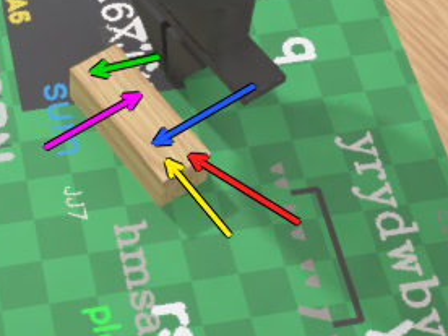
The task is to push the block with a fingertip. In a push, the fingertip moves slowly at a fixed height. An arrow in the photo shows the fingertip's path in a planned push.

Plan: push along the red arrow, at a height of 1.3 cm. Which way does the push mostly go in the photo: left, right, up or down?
left

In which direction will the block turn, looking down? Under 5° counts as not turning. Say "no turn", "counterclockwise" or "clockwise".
no turn
